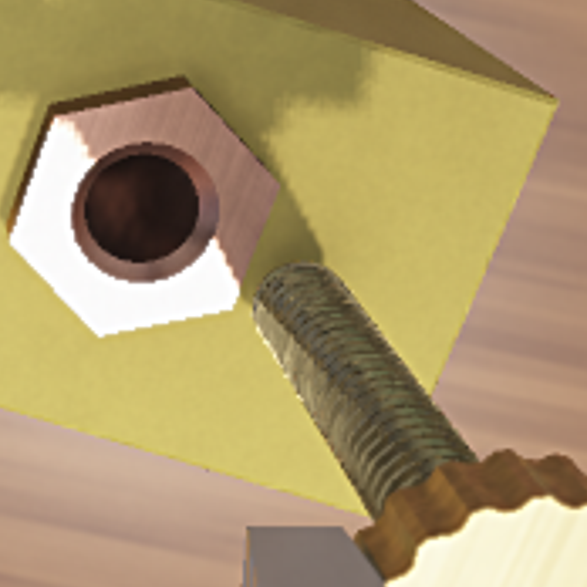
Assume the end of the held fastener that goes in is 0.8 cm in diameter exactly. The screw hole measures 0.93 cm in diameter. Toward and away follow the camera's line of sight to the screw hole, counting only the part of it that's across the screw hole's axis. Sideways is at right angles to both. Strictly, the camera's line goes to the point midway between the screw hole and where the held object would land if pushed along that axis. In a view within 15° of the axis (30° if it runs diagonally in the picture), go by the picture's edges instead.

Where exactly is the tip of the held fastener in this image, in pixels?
(299, 304)
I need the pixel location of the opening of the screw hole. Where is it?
(144, 213)
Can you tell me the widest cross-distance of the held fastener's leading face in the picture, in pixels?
96 px
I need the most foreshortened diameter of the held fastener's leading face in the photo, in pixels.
86 px
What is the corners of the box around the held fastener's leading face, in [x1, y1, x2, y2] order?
[252, 260, 346, 347]
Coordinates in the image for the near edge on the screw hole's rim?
(115, 167)
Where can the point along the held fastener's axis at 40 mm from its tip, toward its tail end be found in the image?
(451, 528)
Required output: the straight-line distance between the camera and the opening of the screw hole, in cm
16.2 cm
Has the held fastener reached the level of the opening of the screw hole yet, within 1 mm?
yes
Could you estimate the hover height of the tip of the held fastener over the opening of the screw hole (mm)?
0 mm
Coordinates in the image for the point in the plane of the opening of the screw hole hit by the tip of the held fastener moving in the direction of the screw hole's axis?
(298, 303)
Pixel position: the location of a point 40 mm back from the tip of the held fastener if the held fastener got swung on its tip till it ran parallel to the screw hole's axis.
(452, 528)
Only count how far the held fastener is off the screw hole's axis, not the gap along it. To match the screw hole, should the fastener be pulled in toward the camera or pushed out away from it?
Pulled in
